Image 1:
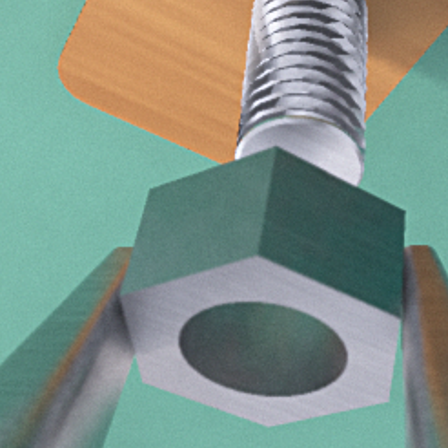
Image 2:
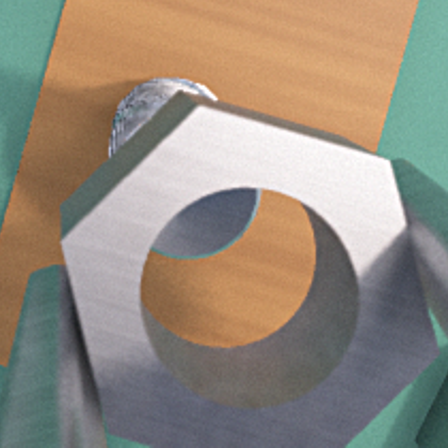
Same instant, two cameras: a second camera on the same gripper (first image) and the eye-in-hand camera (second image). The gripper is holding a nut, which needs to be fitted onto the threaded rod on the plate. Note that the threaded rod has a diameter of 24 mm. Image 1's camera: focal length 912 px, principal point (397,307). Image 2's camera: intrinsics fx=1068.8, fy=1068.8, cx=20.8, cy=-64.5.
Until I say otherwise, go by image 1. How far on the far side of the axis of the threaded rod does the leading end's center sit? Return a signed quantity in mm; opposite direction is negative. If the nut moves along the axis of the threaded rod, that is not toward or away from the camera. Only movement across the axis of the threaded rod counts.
-5
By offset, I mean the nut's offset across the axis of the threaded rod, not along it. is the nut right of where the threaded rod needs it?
no
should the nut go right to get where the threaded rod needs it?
yes
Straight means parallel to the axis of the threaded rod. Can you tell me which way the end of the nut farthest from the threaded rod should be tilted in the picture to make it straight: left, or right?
Right
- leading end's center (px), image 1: (280,246)
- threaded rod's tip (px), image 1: (299,169)
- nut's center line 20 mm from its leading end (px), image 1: (264,350)
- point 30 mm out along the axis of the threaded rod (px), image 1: (290,303)
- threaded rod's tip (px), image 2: (186,185)
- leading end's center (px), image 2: (221,252)
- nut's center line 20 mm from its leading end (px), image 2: (248,296)
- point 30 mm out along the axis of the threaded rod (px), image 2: (201,234)
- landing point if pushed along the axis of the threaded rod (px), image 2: (206,213)
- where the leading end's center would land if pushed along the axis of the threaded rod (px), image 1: (288,148)
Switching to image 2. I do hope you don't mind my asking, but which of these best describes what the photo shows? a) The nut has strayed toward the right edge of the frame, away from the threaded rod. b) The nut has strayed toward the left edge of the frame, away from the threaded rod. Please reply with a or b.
a
